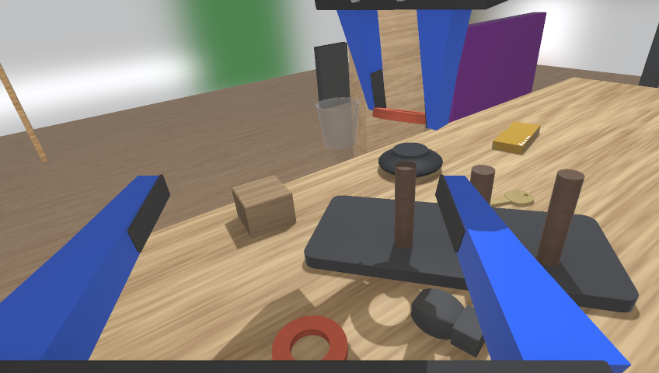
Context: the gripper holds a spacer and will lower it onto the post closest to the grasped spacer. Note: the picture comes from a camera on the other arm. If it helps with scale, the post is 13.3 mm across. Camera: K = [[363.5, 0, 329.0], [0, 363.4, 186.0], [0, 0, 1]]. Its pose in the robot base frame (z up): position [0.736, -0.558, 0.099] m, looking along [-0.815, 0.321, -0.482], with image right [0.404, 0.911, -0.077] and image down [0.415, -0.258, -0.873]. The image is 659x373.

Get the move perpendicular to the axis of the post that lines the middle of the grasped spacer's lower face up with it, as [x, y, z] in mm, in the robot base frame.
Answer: [1.6, -0.9, 0.0]
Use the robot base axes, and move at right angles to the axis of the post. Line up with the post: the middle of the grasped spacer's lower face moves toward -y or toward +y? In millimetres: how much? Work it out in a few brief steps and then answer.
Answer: Move to the right ≈ 0.2 mm, along [0.57, 0.82, 0.00]
Move away from the viewer ≈ -1.8 mm, along [-0.82, 0.57, 0.00]
y: 0.2 × 0.82 + -1.8 × 0.57 = -0.9 mm
Final answer: -y, 0.9 mm
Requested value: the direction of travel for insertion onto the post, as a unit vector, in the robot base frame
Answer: [0.00, 0.00, -1.00]
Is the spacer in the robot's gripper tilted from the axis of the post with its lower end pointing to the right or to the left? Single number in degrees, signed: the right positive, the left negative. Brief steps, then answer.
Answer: Lower end at [406, 120]
10 mm back along its center line: [409, 103]
If it were straight, that would be at [407, 103]
The difference has a component of 2.3 px to the right
At about 1.73 px/mm, that's 2.3 / 1.73 = 1.3 mm
Its top leans asin(1.3 / 10) = 7° that way, so its lower end points to the left
Final answer: -7
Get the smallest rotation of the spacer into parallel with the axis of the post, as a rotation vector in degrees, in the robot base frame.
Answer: [15, 9, 0]
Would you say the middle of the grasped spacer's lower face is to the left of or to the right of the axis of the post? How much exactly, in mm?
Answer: left, 0.2 mm
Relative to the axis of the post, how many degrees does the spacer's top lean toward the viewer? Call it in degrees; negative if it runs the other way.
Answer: -16
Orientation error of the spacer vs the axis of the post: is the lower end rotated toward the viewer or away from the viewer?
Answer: toward
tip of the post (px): [405, 165]
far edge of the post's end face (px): [405, 160]
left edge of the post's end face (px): [395, 165]
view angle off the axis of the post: 64 deg
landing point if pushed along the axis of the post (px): [405, 164]
